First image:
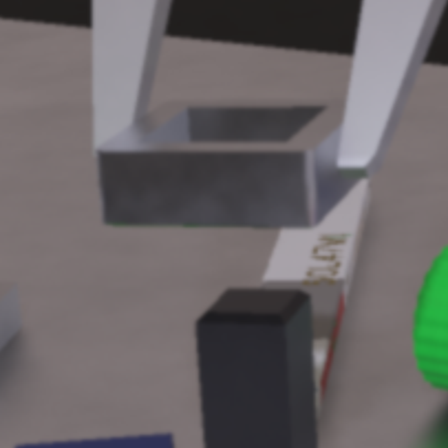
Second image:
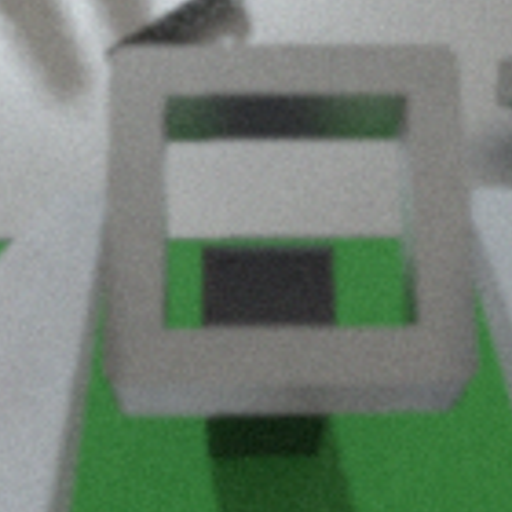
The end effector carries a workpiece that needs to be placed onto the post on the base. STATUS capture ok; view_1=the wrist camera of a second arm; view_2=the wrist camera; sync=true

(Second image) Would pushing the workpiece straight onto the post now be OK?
Yes. It's lined up and straight, so push it straight on.
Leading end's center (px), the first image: (239,197)
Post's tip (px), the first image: (253,300)
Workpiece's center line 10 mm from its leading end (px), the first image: (235,136)
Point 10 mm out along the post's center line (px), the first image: (249,242)
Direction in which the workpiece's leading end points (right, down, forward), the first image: [0.08, 0.89, 0.45]
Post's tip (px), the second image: (269,304)
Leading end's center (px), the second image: (284,248)
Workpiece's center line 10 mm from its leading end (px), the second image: (287,214)
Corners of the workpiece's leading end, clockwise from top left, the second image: (117,95), (443,93), (462,411), (111,415)
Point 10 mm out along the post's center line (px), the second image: (271,276)
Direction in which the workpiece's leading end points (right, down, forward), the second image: [0.01, 0.33, 0.94]
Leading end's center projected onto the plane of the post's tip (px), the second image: (279,300)
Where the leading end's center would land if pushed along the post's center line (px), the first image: (245,301)
